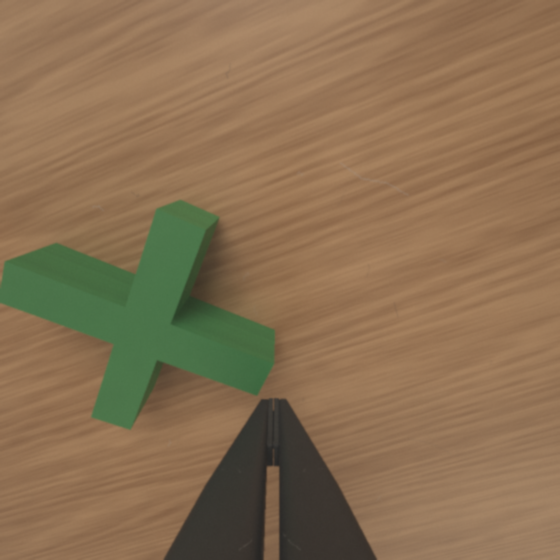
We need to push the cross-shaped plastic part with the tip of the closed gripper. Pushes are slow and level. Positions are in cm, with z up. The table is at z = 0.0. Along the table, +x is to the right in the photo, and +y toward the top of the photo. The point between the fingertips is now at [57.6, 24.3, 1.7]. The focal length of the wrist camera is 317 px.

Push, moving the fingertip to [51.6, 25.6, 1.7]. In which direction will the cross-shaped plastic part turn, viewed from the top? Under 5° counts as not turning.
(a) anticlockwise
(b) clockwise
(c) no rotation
b

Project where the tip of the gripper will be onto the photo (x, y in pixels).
[104, 378]

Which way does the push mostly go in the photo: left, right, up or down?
left

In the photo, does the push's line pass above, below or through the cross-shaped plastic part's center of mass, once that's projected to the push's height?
Below it

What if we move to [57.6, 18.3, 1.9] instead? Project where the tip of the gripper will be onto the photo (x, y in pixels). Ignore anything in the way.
[274, 521]

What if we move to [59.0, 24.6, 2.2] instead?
[312, 410]

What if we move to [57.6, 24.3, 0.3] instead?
[274, 384]
